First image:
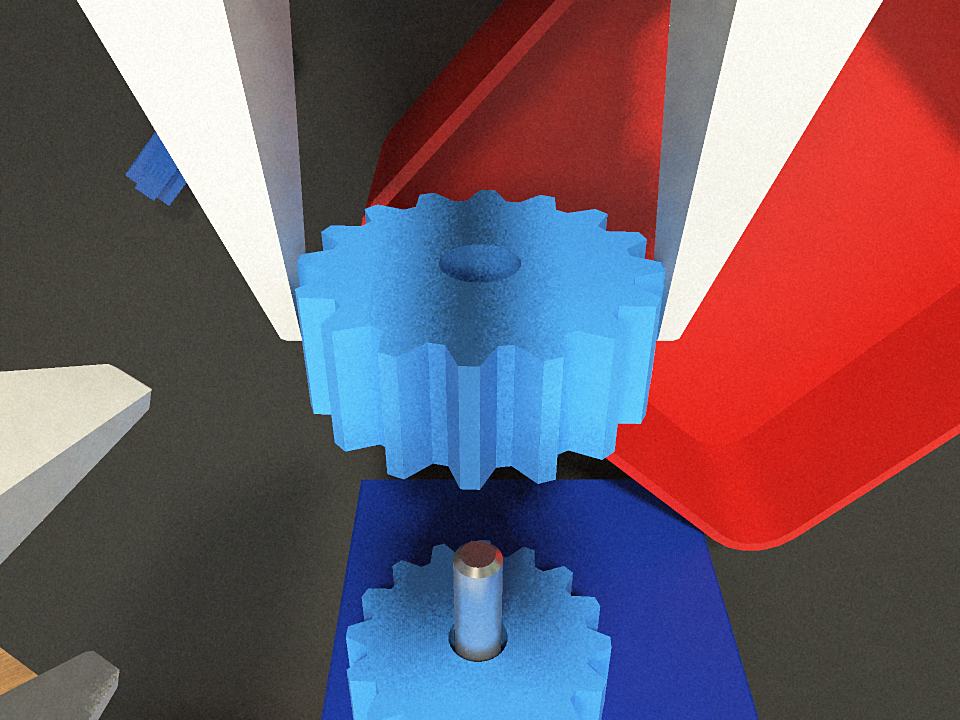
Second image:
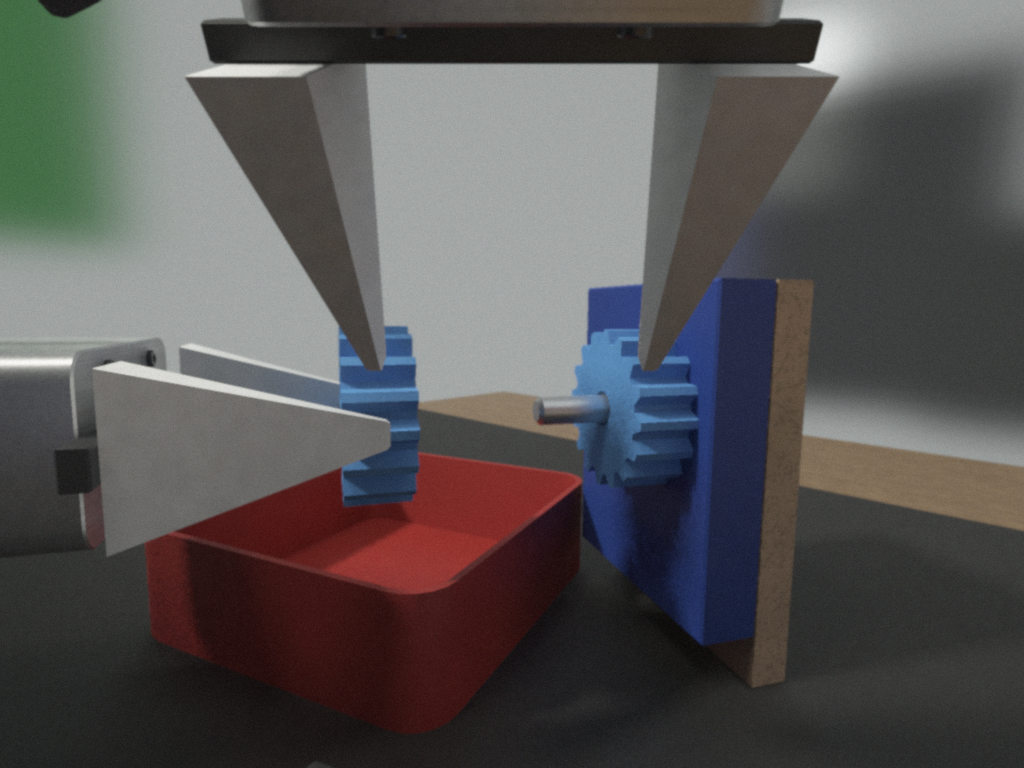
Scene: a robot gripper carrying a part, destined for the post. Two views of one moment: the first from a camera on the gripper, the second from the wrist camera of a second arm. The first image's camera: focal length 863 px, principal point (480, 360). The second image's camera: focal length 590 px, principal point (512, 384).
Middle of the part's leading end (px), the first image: (479, 374)
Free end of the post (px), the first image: (477, 554)
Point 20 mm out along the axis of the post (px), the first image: (477, 472)
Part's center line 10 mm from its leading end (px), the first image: (479, 320)
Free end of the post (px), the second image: (535, 411)
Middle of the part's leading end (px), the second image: (407, 413)
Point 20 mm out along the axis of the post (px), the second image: (475, 413)
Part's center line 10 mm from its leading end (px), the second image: (374, 414)
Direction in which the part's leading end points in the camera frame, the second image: [0.96, -0.03, 0.29]
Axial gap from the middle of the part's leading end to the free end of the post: 41.2 mm
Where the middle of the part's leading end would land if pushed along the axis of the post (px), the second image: (535, 408)
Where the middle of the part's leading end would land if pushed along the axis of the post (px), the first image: (479, 558)
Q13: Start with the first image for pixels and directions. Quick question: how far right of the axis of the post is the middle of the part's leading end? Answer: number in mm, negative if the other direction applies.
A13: 0.4
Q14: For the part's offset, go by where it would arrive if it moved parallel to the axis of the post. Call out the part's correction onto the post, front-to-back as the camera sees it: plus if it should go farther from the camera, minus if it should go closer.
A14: +1.0 mm
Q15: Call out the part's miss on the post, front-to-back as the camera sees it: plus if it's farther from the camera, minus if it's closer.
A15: -1.0 mm
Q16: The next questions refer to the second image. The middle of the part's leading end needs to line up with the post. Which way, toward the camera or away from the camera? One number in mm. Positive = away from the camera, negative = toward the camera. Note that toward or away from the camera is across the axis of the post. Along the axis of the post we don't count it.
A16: -0.2
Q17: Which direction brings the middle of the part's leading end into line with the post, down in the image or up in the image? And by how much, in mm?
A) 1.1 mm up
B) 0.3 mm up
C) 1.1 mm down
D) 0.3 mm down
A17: C
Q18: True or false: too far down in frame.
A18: False
